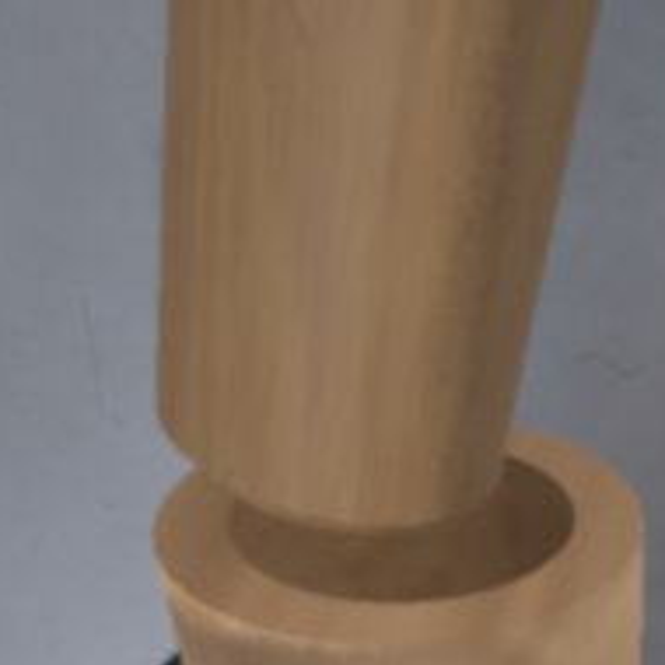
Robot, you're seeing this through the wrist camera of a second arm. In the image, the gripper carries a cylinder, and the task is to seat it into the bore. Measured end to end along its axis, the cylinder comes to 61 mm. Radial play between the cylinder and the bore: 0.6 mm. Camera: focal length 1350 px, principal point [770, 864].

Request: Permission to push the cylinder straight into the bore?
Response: No. Tilt the cylinder's tail end 13° left and 4° away from the camera, pivoting on its tip. Move the cylinder 4.4 mm right and 2.2 mm towards the camera. Then push it straight in.
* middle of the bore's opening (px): [406, 514]
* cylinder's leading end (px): [333, 456]
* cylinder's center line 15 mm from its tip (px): [359, 242]
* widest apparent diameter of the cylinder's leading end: 288 px
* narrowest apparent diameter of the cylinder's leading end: 135 px
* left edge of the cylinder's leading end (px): [186, 433]
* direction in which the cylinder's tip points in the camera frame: [-0.32, 0.70, 0.64]
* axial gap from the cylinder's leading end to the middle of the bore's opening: 3.6 mm
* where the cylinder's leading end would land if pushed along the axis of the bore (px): [339, 503]
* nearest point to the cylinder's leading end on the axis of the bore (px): [400, 467]
